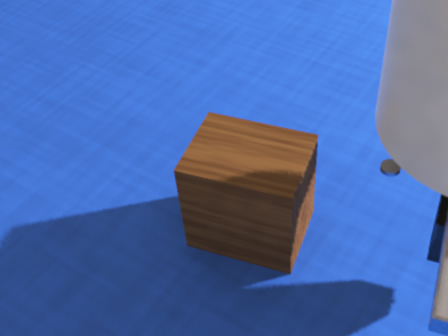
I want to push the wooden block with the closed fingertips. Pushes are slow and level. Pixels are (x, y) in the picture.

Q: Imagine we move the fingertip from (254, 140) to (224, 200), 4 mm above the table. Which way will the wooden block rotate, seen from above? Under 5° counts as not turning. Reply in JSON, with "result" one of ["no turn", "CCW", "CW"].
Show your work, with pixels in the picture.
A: In the picture, it goes mostly down.
The center of mass is at (249, 192). Projected to the push's height, it's at (251, 221).
The push's line passes left of the center of mass.
Pushing down, left of the center of mass, turns it counterclockwise.
Answer: {"result": "CCW"}
